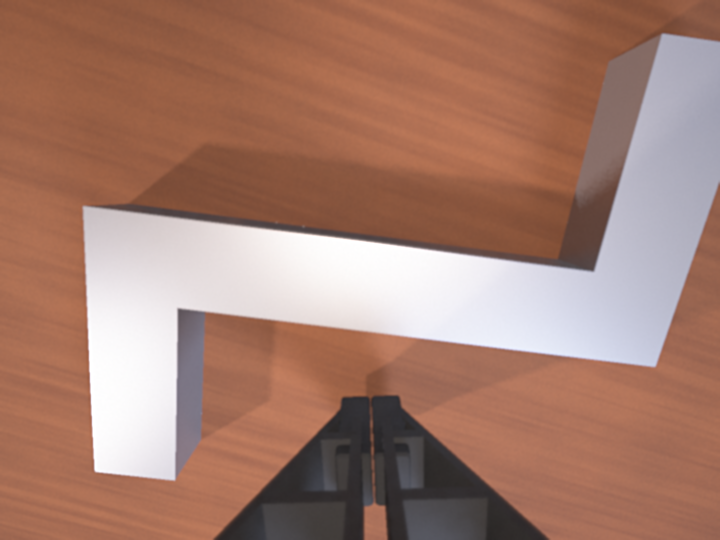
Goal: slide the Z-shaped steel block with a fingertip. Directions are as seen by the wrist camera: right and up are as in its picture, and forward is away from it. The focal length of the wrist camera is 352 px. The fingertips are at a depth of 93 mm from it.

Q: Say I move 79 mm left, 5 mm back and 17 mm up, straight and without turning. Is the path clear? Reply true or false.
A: false

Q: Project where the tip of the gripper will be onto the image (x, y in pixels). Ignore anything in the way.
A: (54, 358)

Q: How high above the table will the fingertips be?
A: 6 mm
